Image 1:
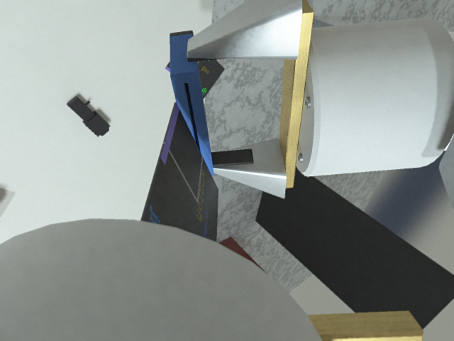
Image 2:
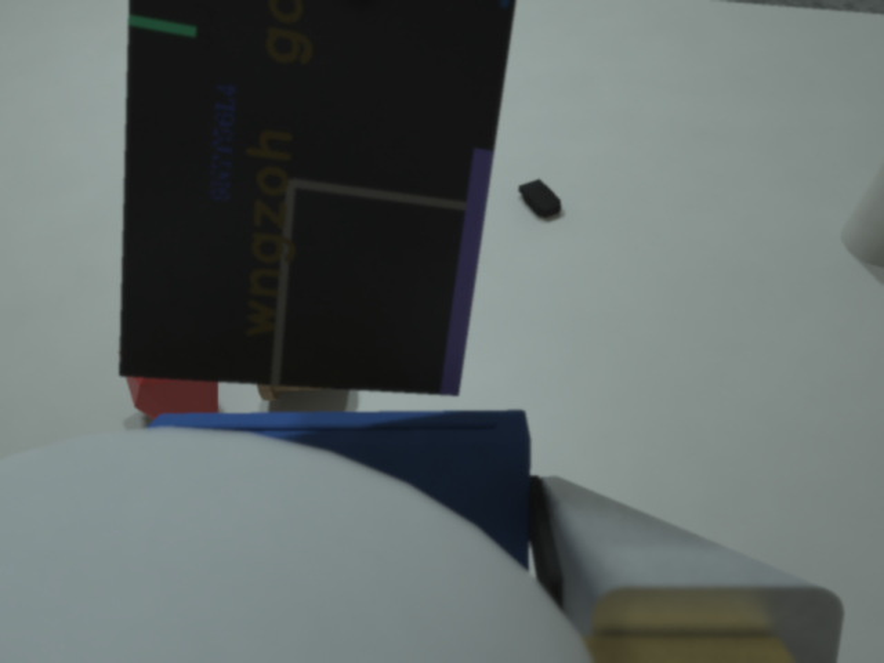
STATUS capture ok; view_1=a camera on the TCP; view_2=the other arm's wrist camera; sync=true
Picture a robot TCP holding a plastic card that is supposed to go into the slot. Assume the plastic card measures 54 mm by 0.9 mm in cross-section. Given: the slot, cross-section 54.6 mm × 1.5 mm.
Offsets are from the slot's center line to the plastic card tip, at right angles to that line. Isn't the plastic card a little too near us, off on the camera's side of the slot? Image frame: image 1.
No
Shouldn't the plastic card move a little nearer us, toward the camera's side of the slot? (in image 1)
Yes
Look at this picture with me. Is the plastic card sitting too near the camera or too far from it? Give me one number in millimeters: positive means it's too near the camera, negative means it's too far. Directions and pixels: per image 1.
-5 mm
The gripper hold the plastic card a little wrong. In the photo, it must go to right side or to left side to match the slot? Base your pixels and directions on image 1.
Left side
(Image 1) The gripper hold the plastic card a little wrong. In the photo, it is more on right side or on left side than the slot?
Right side
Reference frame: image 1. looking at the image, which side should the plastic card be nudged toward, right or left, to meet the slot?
left
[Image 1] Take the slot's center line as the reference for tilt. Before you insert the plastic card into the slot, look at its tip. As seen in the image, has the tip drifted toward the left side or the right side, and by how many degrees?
The right side, 7 degrees
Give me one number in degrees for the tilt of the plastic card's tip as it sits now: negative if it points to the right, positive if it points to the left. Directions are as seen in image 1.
-7°
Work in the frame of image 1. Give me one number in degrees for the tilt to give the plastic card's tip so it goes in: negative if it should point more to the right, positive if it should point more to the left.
+7°
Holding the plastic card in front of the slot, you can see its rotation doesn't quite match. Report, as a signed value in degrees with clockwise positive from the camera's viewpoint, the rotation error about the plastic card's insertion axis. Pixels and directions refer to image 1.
-14 degrees
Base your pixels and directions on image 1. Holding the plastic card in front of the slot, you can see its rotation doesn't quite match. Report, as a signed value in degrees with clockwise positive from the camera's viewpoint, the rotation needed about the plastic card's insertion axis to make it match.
+14 degrees
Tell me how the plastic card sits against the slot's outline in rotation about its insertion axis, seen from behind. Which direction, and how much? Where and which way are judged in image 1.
Counterclockwise, 14 degrees
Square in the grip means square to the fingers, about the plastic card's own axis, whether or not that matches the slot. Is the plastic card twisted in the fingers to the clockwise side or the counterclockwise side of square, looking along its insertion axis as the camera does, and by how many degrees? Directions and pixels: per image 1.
the counterclockwise side, 14 degrees
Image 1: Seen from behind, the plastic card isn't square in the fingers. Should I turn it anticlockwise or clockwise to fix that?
clockwise
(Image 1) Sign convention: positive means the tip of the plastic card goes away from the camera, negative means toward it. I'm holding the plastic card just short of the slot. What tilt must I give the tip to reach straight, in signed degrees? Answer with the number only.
-9
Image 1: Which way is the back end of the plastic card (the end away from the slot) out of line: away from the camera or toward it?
Toward it
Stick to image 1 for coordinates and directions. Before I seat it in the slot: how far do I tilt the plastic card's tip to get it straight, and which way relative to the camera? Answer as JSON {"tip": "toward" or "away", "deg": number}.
{"tip": "toward", "deg": 9}
